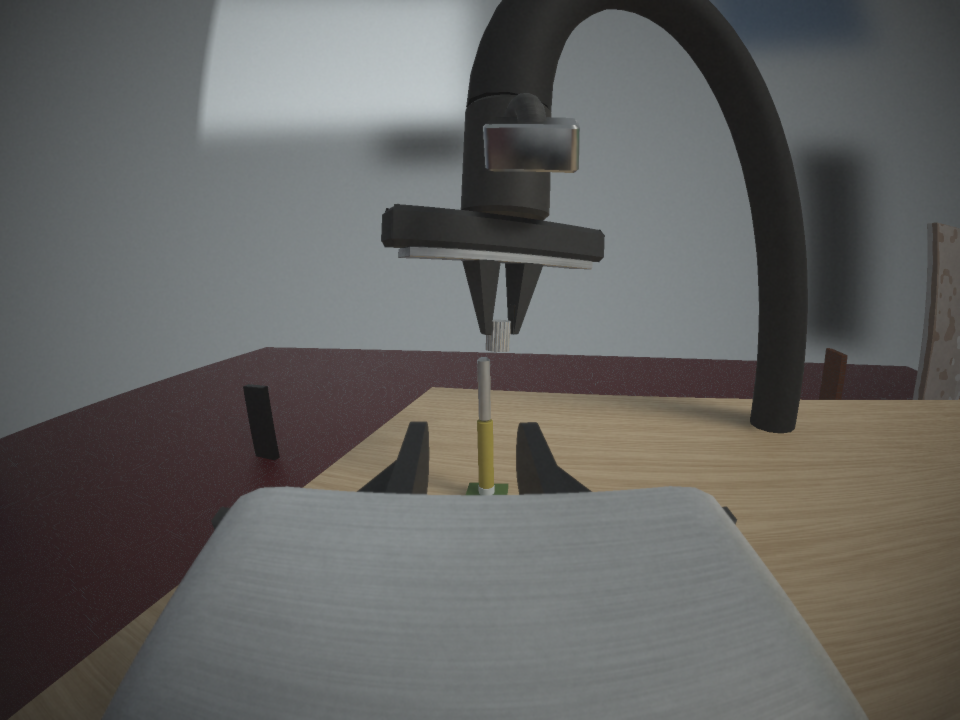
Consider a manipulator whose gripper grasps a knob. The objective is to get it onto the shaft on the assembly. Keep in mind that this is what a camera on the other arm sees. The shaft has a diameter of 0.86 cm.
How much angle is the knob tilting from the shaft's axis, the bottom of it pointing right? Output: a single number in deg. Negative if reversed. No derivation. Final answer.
-4

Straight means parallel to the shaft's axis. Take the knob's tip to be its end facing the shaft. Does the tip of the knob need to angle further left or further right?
Further right

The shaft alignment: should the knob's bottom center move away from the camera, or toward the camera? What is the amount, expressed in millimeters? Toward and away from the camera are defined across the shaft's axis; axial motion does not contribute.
Unclear from this view: somewhere between 5 mm toward and 9 mm away. A closer look or another angle would help.
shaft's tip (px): [483, 357]
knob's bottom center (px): [497, 350]
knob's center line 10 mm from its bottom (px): [498, 335]
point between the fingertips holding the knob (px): [499, 334]
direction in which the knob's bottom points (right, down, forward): [-0.04, 0.98, 0.18]

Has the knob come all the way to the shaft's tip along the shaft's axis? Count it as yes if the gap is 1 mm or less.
no
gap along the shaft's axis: 5 mm
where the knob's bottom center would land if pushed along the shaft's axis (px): [497, 357]
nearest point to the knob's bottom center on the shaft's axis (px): [483, 350]
